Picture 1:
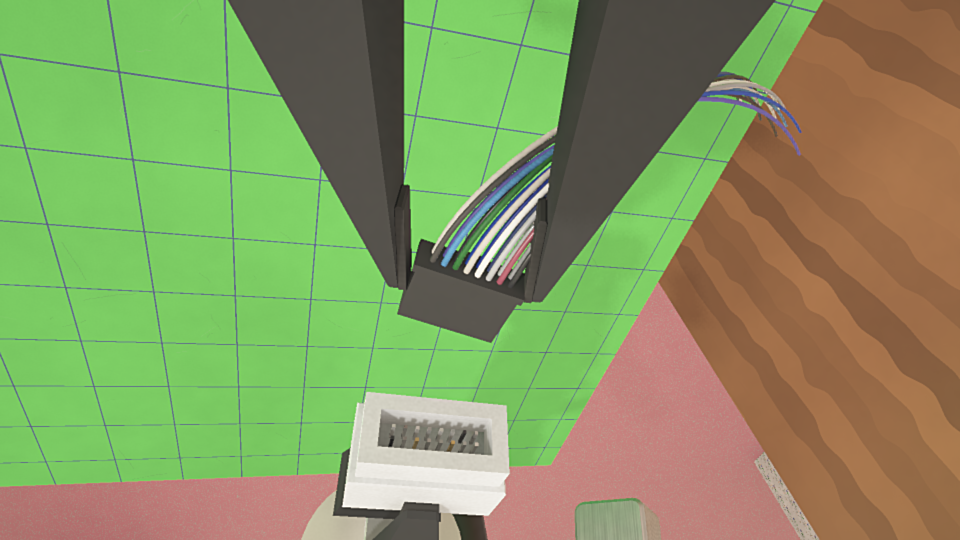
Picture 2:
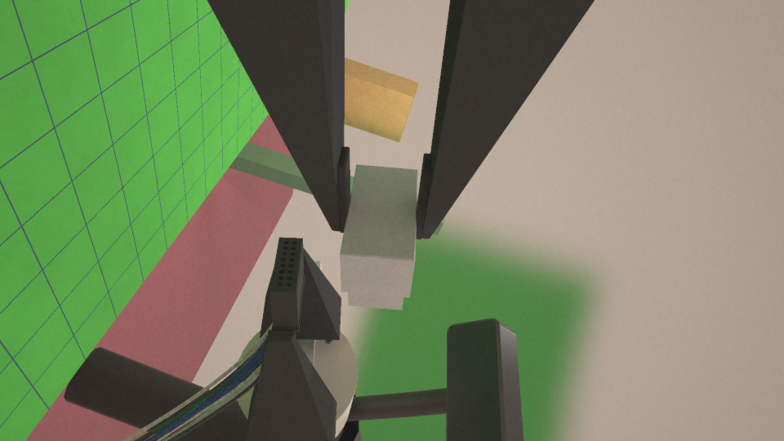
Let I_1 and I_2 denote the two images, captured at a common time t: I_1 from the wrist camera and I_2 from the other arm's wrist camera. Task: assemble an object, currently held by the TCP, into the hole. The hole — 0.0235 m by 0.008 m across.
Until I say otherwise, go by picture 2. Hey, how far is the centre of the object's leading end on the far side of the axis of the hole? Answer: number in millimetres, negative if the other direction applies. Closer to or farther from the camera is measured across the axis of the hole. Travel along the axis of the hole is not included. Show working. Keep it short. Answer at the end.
Picture 2: leading end at (287, 262), hole at (379, 264)
Picture 1: leading end at (446, 317), hole at (436, 432)
Let g be the gap along the axis, d the offset away from picture 2's camera, and s the offset to the right in picture 2
s ≈ -27.2 mm
In picture 2 it looks 1.0 mm out along the axis: 0.62 g - 0.78 d - 0.13 s = 1.0
In picture 1 it looks -8.6 mm across the axis (right is positive): -0.99 d + 0.15 s = -8.6
Solving: g = 1.7 mm, d = 4.6 mm
=> 4.6

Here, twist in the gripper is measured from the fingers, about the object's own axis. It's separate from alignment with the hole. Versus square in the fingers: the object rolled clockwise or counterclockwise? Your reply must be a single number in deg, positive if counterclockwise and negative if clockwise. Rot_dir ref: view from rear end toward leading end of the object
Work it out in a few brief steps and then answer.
Across its leading end, its midline runs from (274, 262) to (300, 262)
Square in the fingers, that would run from (274, 262) to (300, 263)
So it's rolled about 1° clockwise
=> -1

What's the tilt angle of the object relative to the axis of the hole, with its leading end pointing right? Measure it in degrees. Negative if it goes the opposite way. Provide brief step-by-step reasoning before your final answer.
Leading end at (287, 262)
10 mm back along its center line: (288, 285)
If it were straight, that would be at (290, 282)
The difference has a component of 2.2 px left
At about 3.25 px/mm, that's 2.2 / 3.25 = 0.7 mm
Its rear end leans asin(0.7 / 10) = 4° that way, so its leading end points right
=> 4

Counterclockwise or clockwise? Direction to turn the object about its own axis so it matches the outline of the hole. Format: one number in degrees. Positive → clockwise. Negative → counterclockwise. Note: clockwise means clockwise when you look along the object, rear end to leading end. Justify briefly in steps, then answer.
Across its leading end, its midline runs from (274, 262) to (300, 262)
Matched to the hole, that would run from (274, 261) to (299, 264)
So it's rolled about 7° clockwise
=> -7

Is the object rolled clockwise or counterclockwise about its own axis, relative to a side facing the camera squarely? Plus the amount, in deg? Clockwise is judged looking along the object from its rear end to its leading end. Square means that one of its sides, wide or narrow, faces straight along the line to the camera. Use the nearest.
counterclockwise, 8 degrees

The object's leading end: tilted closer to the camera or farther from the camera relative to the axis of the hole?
farther

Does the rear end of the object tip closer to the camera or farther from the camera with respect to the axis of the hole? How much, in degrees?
closer, 6 degrees
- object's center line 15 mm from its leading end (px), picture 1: (468, 277)
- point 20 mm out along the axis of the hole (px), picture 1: (456, 387)
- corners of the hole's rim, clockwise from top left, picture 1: (381, 408), (491, 418), (492, 455), (377, 446)
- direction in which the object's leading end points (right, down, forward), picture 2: [0.10, -0.77, -0.63]
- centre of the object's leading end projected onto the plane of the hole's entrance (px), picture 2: (286, 259)
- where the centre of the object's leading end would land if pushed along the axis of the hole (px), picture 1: (445, 321)

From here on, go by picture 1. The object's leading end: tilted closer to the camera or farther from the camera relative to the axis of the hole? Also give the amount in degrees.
closer, 4 degrees

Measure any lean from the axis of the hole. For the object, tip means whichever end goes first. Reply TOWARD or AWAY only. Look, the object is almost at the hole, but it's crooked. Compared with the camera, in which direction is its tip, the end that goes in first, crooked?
TOWARD
